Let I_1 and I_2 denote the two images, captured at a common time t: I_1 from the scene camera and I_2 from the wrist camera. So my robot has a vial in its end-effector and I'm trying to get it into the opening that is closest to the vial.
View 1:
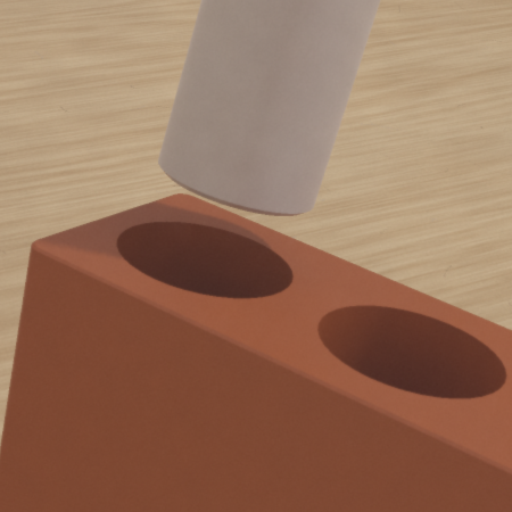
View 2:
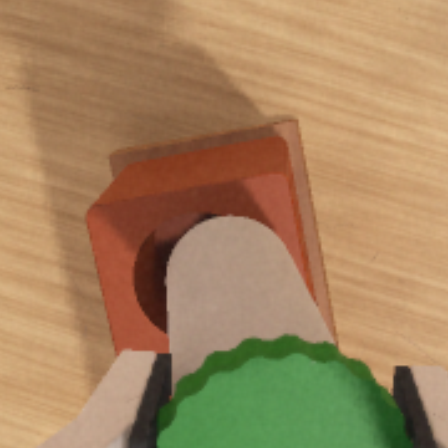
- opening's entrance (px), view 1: (205, 258)
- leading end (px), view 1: (234, 188)
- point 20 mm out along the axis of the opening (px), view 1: (231, 138)
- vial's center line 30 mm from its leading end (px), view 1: (289, 2)
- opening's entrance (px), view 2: (200, 278)
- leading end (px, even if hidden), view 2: (229, 277)
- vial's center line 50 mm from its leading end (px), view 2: (249, 350)
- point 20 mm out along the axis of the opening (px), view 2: (193, 302)
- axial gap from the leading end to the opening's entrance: 10 mm
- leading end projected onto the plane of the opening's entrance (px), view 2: (231, 266)
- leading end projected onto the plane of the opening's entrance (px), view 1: (222, 245)

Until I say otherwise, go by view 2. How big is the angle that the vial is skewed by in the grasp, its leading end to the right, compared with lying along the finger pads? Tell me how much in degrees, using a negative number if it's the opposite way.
-6

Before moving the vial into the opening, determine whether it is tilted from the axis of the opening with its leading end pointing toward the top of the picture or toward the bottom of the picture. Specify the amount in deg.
0°

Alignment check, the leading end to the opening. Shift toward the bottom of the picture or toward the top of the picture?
down

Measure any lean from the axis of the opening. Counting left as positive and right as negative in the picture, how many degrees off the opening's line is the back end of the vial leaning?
-6°

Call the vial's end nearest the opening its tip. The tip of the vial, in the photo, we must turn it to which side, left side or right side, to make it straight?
right

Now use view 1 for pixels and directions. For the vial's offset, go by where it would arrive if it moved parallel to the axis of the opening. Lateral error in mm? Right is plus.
2 mm

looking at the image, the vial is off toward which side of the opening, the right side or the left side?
the right side
